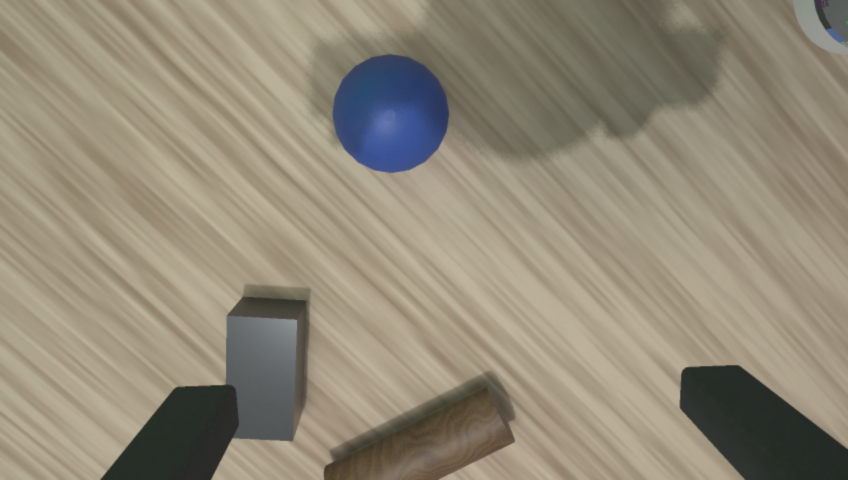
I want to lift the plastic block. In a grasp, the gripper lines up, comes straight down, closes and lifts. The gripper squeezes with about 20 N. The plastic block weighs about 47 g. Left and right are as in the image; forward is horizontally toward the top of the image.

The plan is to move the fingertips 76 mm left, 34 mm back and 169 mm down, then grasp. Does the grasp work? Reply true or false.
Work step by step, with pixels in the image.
Open fingertips: (167, 313) and (367, 306)
Their height above the table: 9 mm
Way in: clear.
The fingers overlap it by 21 mm from their tips.
Width at the pads: 30 mm
Once gripped, the pads press on it head-on.
Weight: about 47 g
Center of mass: (267, 367), 27 mm horizontally from the middle of where it's gripped
The pads can hold that.
Answer: true

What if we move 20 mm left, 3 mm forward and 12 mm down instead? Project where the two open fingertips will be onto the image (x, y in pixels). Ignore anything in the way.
(162, 371) and (573, 356)

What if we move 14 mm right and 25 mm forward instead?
(300, 292) and (755, 276)
